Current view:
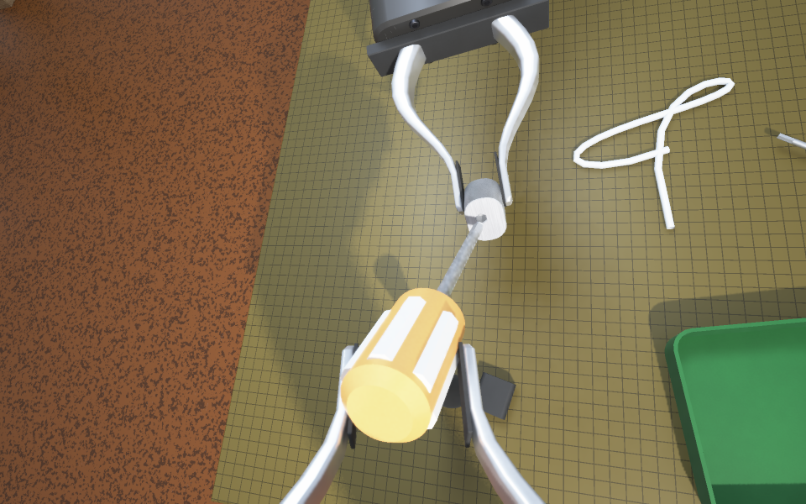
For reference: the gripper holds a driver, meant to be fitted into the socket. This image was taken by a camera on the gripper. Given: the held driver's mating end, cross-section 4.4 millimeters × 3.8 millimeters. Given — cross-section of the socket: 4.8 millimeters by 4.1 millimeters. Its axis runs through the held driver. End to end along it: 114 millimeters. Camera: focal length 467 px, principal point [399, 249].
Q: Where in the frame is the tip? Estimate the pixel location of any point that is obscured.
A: [478, 226]
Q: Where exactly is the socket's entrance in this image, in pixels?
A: [481, 218]
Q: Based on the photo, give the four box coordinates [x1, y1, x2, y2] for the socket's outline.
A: [476, 214, 486, 223]
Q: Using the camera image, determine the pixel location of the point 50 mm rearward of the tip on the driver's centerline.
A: [450, 279]
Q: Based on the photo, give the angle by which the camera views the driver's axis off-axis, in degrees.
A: 23 degrees
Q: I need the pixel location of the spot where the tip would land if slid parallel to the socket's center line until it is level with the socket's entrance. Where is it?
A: [477, 219]
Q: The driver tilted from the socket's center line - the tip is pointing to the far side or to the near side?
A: Far side
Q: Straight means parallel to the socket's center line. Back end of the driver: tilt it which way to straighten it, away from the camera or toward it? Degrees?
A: Away from the camera, 16°
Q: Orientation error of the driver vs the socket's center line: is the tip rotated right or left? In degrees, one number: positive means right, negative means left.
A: 11
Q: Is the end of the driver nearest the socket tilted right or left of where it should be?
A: right
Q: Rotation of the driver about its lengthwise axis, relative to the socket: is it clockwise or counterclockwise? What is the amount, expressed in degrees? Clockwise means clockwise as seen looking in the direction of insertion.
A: Can't tell exactly from this view: somewhere between 32 degrees clockwise and 4 degrees clockwise. I'd look again from closer, or from another side.
